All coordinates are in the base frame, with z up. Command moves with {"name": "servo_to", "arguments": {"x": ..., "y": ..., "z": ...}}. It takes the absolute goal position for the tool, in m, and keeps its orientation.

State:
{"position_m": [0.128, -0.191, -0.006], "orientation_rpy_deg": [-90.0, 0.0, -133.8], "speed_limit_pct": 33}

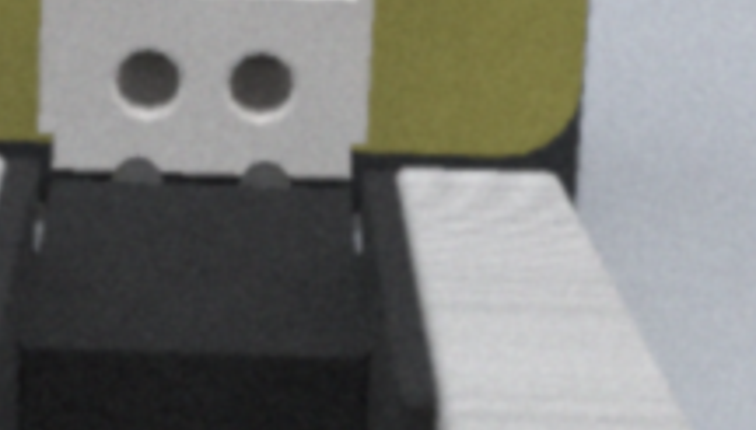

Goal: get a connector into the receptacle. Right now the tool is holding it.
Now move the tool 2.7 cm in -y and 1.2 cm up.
{"name": "servo_to", "arguments": {"x": 0.128, "y": -0.218, "z": 0.006}}
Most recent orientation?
[-90.0, 0.0, -133.8]
